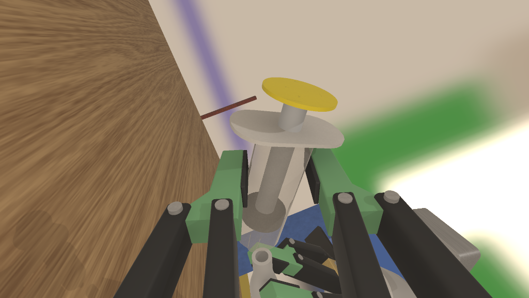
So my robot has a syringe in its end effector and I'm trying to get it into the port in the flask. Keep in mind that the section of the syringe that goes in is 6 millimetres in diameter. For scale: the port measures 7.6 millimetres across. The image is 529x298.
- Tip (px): (251, 248)
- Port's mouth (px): (261, 256)
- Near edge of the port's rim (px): (262, 262)
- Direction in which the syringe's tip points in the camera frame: [-0.22, 0.83, 0.50]
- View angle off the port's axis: 36°
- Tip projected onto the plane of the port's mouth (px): (252, 257)

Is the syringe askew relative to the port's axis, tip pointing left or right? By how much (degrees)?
15° left

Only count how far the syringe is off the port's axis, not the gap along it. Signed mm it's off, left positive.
5.2 mm

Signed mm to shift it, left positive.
-5.2 mm
